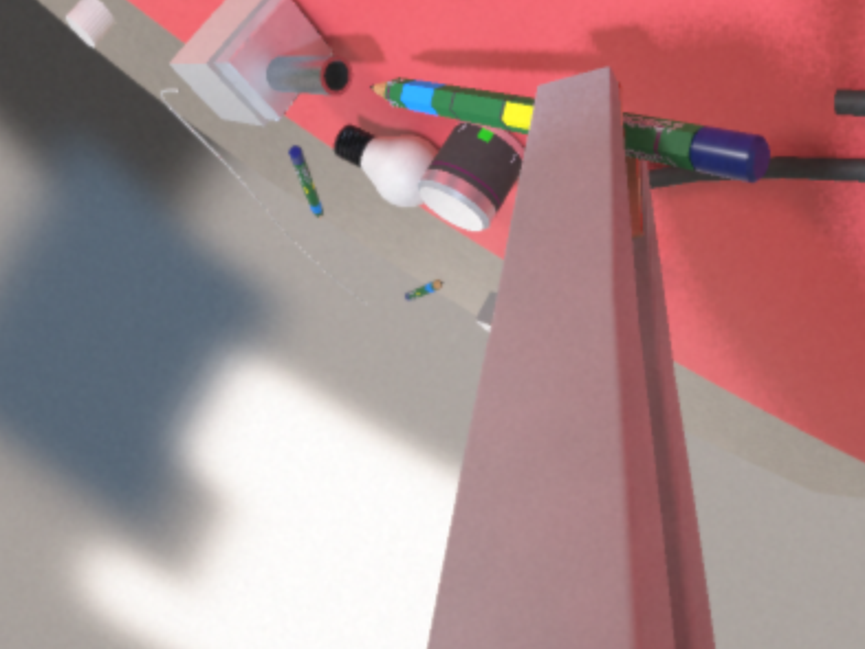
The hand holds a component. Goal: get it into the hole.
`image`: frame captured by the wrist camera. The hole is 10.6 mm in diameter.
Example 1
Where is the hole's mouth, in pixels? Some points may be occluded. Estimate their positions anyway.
(336, 75)
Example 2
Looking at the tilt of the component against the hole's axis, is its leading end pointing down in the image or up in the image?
up
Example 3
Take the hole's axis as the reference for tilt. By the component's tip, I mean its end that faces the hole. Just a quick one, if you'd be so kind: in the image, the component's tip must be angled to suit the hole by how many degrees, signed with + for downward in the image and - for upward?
+3°
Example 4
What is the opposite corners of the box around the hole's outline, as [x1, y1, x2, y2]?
[324, 60, 349, 91]
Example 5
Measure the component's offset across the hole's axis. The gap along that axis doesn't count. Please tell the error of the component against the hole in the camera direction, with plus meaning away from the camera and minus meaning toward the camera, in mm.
+3.2 mm
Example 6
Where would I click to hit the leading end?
(370, 87)
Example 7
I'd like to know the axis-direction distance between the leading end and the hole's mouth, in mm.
15.9 mm
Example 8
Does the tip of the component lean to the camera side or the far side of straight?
It leans to the far side, by 7°.
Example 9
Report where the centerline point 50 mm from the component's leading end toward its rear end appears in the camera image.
(464, 104)
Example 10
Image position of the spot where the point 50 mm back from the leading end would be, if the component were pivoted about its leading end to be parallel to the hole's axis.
(481, 94)
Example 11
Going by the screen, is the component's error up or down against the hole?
The error is down on the screen.
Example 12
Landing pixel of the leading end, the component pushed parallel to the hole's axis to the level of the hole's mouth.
(343, 85)
